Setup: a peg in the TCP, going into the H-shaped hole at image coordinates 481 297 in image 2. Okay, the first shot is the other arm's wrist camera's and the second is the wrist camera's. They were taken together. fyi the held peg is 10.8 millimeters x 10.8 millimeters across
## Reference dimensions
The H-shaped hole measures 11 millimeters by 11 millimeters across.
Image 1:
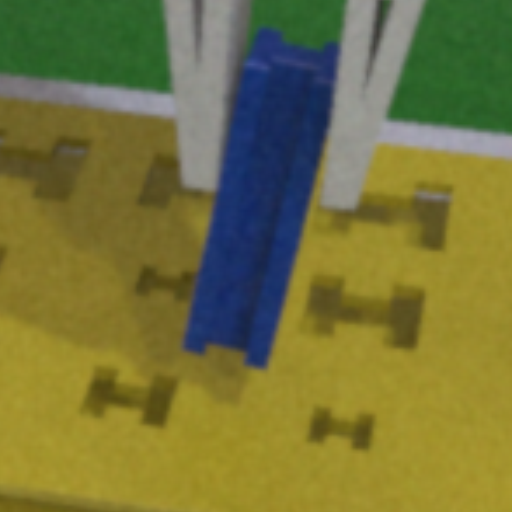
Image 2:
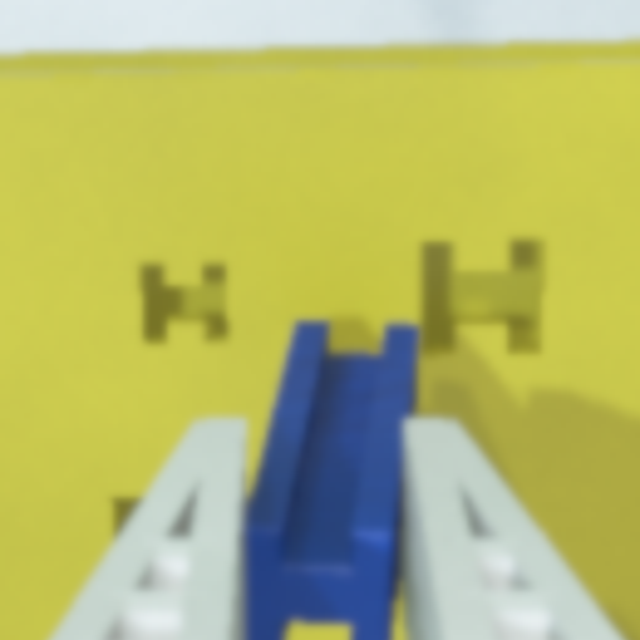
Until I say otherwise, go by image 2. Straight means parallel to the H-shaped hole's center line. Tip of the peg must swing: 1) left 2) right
1

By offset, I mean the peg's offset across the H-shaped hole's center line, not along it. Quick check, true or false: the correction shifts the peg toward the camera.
True

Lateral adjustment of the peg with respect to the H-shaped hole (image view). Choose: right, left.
Right

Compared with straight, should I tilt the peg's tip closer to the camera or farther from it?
Farther from the camera.

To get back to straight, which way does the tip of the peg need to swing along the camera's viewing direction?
Away from the camera

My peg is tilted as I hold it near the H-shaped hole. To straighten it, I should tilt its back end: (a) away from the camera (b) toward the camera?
b
